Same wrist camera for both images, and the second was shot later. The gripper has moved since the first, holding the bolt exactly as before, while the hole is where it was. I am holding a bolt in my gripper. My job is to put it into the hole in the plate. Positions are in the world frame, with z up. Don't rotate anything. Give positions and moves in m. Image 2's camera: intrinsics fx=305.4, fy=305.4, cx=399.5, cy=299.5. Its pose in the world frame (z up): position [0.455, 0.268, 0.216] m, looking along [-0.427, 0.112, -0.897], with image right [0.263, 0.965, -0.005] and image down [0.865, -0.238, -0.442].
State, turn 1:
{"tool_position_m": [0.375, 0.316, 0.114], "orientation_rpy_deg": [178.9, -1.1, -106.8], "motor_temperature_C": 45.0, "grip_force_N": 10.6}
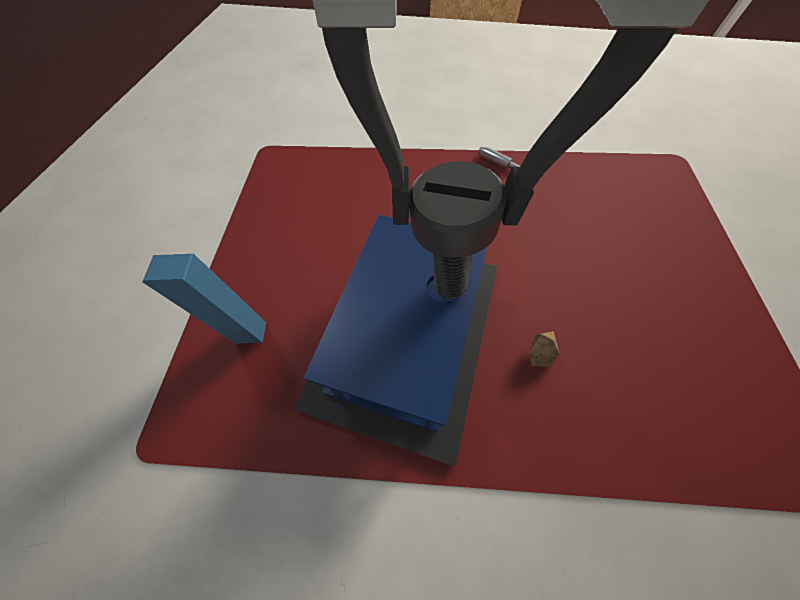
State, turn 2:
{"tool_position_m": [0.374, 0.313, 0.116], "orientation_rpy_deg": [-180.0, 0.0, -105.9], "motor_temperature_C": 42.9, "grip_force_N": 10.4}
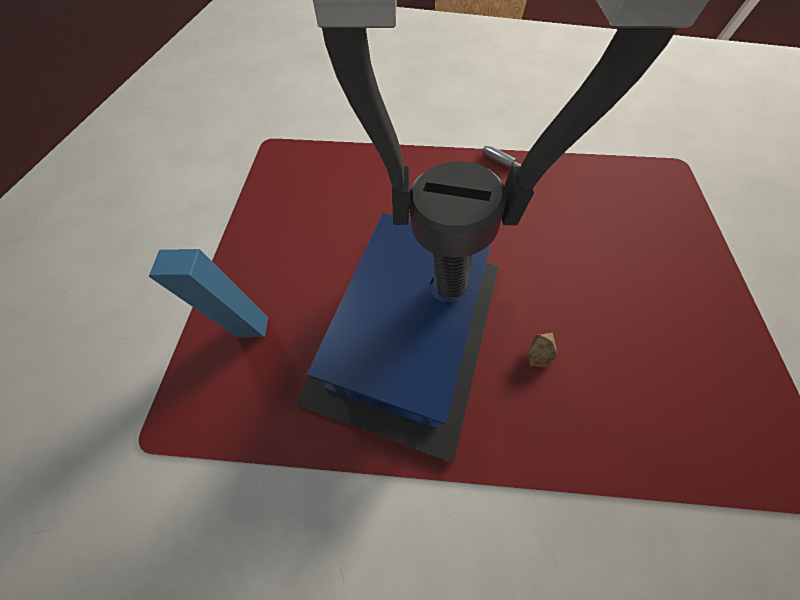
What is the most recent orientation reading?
[-180.0, 0.0, -105.9]

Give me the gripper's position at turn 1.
[0.375, 0.316, 0.114]

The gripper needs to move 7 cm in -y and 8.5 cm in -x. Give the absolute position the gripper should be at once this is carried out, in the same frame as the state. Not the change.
[0.289, 0.243, 0.116]

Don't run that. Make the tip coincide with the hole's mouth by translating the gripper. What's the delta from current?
[-0.001, -0.002, -0.004]
